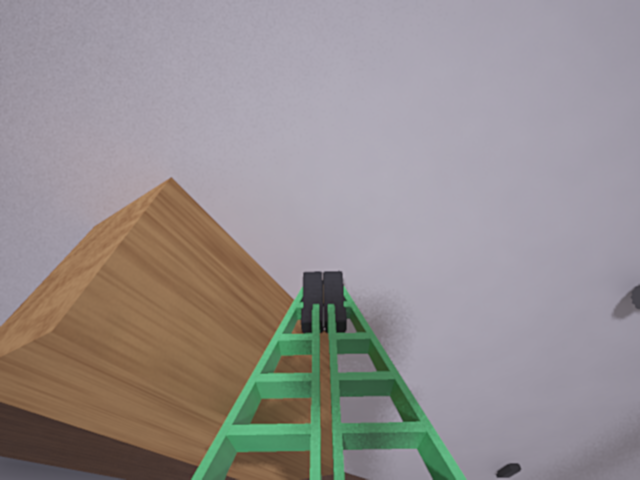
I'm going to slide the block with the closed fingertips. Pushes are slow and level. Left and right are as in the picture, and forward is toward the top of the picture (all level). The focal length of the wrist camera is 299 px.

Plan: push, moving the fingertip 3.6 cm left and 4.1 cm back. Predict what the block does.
It slides, and turns clockwise by about 15° (seen from above).

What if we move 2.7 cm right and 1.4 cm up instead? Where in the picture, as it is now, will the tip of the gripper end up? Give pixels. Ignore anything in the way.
[381, 299]
